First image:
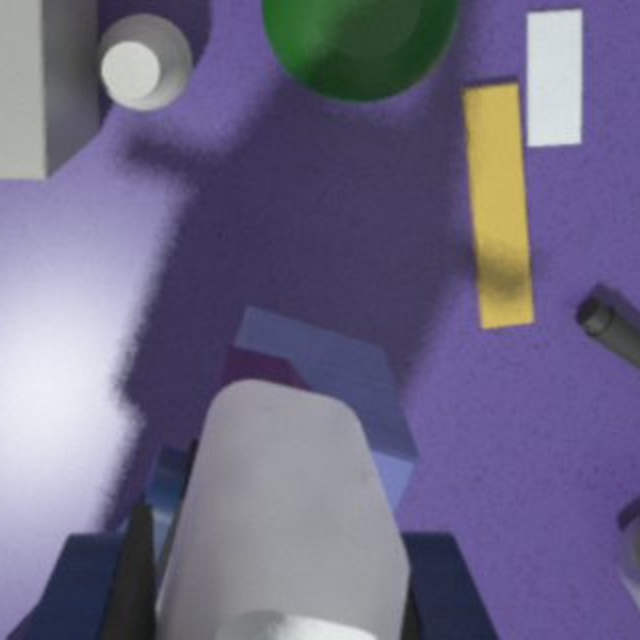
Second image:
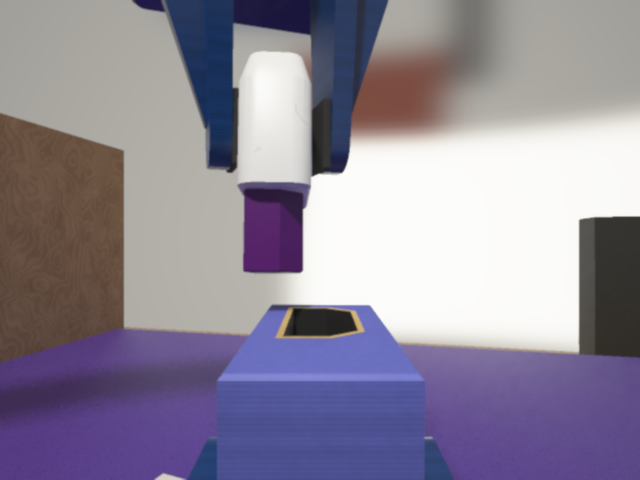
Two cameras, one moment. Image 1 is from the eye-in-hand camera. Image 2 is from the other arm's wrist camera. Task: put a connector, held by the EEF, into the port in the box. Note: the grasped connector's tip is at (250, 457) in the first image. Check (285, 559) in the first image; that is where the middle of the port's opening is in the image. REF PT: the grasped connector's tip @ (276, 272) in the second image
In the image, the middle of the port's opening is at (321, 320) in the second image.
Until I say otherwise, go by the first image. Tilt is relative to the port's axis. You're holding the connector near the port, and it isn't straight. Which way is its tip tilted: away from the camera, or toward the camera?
away
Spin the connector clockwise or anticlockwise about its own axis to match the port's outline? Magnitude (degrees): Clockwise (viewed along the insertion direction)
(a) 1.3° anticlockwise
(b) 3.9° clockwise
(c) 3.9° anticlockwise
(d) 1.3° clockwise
b
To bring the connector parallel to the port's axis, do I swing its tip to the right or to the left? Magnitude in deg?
right, 1.9°
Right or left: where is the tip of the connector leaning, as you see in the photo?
left
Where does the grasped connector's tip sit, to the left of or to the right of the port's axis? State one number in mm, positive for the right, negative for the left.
-4
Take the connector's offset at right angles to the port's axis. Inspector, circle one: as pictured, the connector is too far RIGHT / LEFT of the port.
Left
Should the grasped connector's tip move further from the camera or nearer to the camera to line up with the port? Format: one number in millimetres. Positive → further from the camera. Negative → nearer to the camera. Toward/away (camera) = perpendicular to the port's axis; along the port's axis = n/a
17
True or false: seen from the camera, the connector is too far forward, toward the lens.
True
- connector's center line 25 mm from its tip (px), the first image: (257, 614)
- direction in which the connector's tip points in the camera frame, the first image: [-0.03, -0.11, 0.99]
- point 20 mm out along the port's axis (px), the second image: (321, 198)
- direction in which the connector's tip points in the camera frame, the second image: [0.00, 1.00, -0.09]
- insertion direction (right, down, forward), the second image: [0.00, 1.00, 0.01]
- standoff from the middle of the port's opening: 7 mm
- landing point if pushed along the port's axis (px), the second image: (276, 305)
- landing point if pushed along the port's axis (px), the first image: (251, 424)
